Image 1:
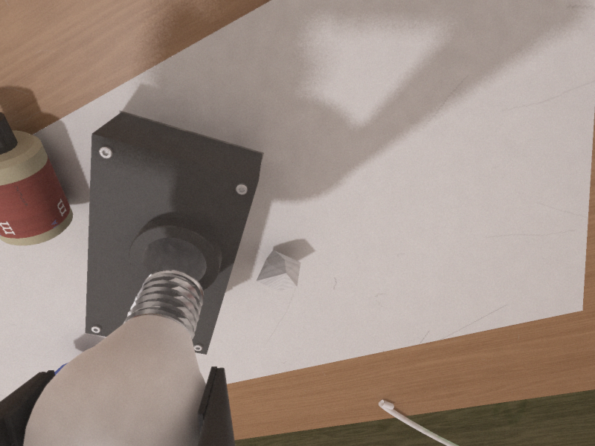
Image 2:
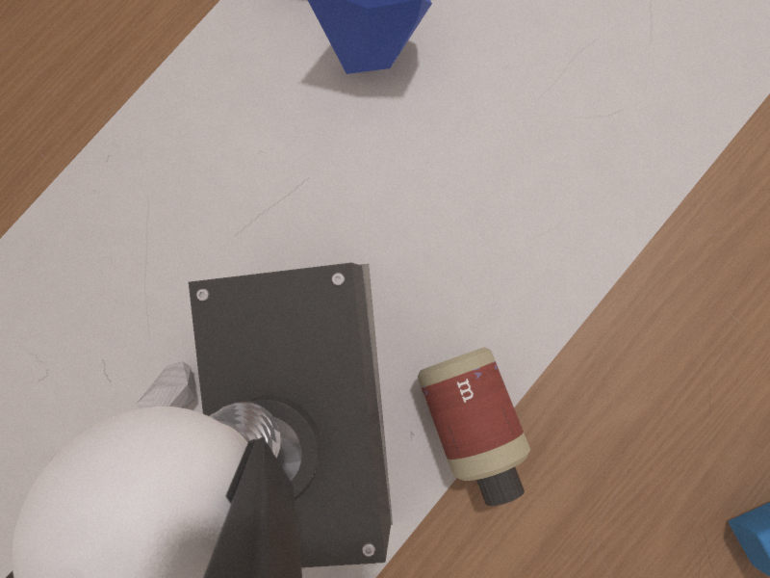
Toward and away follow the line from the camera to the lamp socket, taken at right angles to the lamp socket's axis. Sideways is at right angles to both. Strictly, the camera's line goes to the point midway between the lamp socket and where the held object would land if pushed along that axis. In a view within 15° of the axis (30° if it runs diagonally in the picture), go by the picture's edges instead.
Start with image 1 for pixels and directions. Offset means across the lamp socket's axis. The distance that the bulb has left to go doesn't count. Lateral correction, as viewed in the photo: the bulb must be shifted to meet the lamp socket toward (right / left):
Left
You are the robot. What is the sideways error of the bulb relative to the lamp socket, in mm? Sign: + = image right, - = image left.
+3.9 mm
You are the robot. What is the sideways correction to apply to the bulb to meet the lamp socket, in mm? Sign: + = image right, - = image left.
-3.9 mm
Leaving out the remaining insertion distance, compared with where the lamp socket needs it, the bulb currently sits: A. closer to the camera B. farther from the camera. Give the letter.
B
